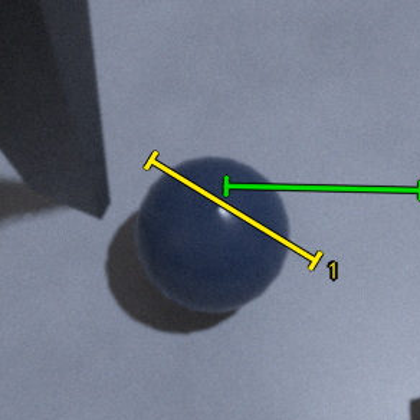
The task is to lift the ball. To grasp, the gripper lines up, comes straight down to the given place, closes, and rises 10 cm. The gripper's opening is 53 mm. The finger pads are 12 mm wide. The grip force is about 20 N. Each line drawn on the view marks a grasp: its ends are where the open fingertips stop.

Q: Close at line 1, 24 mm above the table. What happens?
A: It's held firmly, and lifts cleanly.
